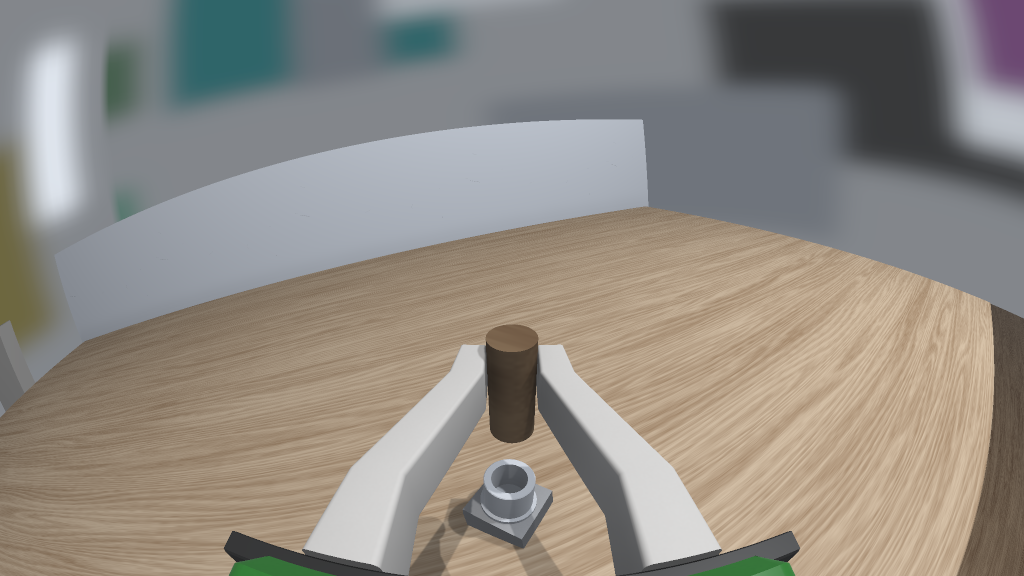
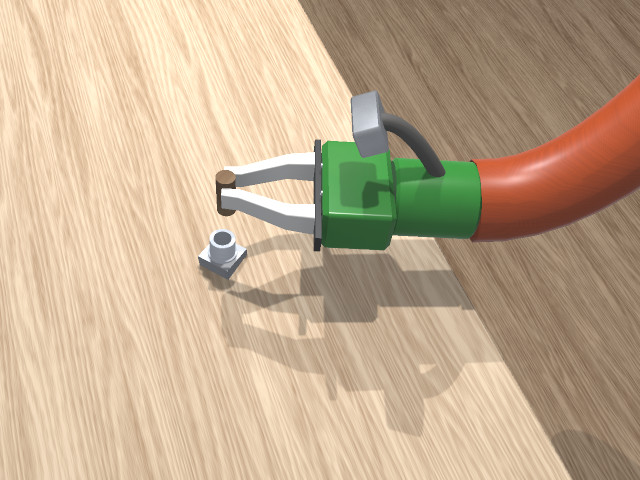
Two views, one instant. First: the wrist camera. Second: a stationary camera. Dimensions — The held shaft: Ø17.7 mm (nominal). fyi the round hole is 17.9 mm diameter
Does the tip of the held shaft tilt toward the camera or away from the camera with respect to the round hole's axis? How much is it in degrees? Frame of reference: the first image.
1 degree toward

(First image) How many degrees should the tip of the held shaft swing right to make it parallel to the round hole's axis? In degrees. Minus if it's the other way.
-2

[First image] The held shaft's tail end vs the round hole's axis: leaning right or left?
left

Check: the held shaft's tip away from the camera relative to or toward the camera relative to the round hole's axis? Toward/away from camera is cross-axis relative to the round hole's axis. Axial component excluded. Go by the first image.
toward

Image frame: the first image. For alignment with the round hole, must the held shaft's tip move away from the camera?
yes
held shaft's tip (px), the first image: [512, 427]
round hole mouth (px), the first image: [509, 478]
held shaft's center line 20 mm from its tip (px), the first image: [512, 389]
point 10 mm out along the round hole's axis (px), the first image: [510, 466]
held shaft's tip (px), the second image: [226, 209]
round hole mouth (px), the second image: [222, 238]
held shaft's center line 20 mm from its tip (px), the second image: [226, 194]
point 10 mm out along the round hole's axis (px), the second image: [222, 231]
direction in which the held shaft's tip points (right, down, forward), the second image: [-0.08, 0.63, 0.77]
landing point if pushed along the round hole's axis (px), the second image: [226, 238]
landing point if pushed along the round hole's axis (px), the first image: [509, 484]

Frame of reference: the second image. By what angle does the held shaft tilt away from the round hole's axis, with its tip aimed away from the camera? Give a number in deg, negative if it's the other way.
+2

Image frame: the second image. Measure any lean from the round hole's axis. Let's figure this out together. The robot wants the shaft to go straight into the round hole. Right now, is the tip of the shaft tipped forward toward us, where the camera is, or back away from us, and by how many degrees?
Back away from us, 2 degrees.

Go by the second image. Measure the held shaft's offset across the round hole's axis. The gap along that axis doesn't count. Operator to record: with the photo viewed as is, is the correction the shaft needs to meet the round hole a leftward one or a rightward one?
Leftward

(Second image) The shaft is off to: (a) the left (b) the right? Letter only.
b
